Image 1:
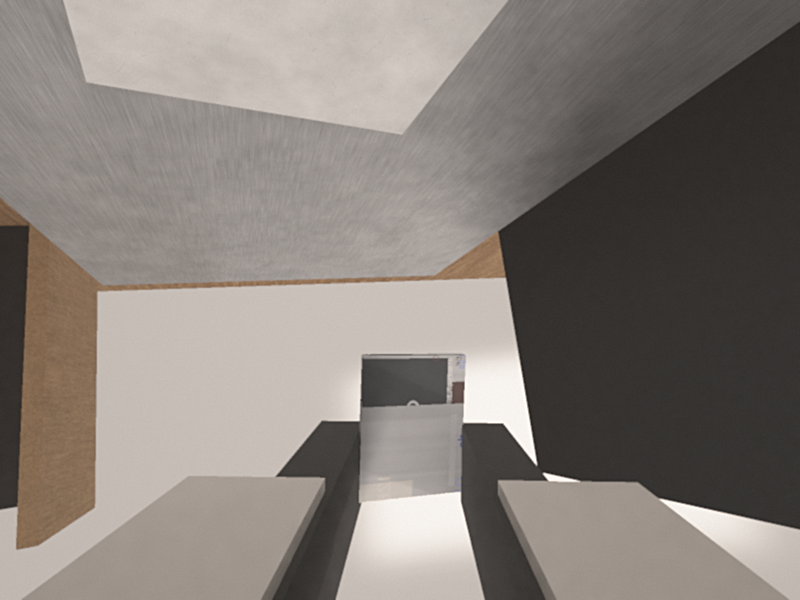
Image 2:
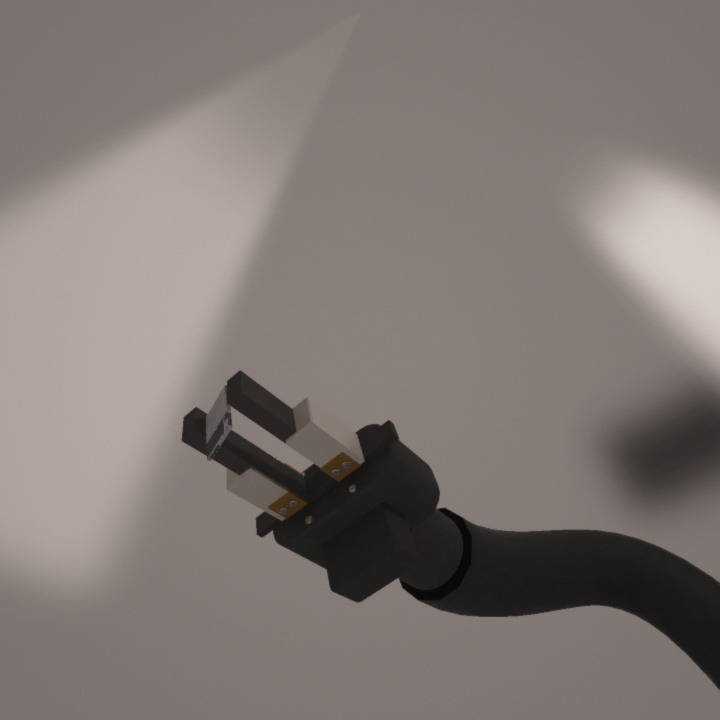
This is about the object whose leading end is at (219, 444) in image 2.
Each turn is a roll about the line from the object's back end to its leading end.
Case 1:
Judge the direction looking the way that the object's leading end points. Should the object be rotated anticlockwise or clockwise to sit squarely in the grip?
Anticlockwise
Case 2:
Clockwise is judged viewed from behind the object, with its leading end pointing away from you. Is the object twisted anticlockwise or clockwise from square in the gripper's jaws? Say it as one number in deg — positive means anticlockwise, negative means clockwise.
-18
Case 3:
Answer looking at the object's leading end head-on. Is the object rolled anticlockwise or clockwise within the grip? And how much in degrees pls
Anticlockwise, 18°
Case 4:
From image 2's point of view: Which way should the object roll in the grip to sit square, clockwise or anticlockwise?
Clockwise
